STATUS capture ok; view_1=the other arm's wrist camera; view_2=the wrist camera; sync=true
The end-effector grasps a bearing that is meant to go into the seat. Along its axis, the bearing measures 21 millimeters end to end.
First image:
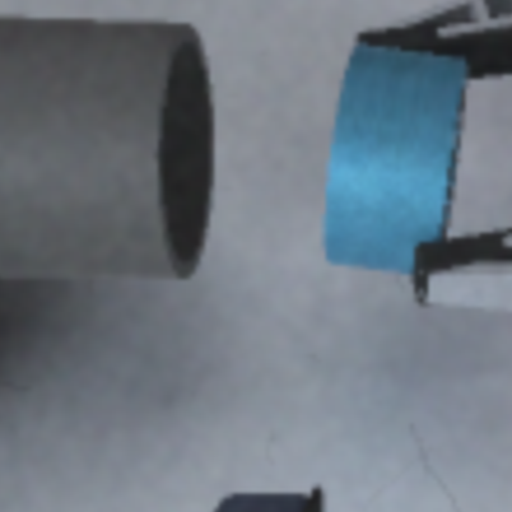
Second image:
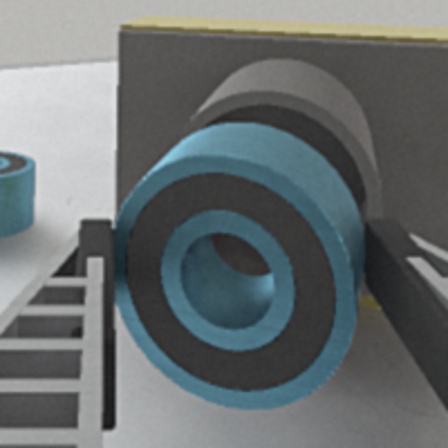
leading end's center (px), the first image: [344, 154]
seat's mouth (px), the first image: [188, 152]
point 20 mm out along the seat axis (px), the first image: [292, 155]
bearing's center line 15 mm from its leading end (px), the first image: [421, 165]
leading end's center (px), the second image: [250, 233]
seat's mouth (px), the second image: [268, 200]
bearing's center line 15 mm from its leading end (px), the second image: [233, 265]
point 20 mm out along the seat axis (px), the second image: [261, 228]
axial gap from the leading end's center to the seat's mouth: 30.3 mm
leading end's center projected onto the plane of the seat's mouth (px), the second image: [263, 190]
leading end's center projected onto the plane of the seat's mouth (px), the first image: [185, 150]
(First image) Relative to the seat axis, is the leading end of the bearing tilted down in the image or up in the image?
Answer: up
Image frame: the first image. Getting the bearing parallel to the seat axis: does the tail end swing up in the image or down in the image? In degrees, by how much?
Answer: 6° up
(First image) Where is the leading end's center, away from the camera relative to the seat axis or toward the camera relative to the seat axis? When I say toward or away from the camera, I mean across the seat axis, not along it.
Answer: toward
